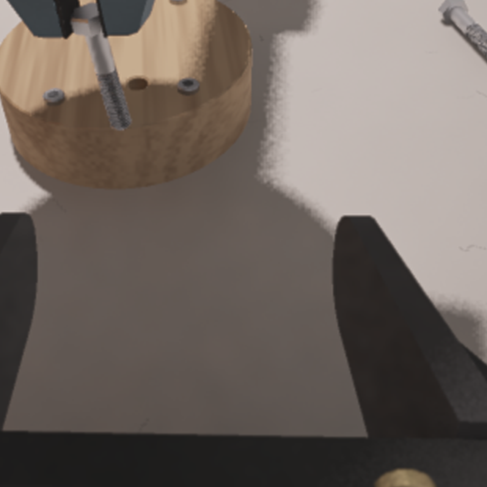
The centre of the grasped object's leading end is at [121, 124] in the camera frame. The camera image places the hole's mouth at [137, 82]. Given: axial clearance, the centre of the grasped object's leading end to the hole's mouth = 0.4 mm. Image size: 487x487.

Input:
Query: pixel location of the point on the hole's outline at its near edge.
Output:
[138, 89]
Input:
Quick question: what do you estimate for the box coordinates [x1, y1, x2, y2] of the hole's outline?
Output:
[126, 76, 148, 89]
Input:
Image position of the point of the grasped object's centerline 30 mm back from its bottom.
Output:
[89, 14]
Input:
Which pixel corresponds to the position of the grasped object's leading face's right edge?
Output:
[131, 121]
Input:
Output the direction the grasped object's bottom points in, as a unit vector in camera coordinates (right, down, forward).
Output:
[0.19, 0.79, 0.58]
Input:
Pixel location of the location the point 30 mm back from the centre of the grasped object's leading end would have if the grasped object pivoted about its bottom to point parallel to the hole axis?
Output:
[105, 14]
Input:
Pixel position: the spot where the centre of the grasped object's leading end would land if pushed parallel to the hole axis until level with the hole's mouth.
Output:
[121, 125]
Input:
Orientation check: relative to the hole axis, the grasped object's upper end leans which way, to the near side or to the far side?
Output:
far side
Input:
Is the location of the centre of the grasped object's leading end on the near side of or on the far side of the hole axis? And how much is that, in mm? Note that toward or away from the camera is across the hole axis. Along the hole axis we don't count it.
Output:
near side, 16.3 mm
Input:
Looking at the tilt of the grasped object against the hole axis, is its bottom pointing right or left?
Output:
right
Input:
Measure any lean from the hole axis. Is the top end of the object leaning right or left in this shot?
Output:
Left.
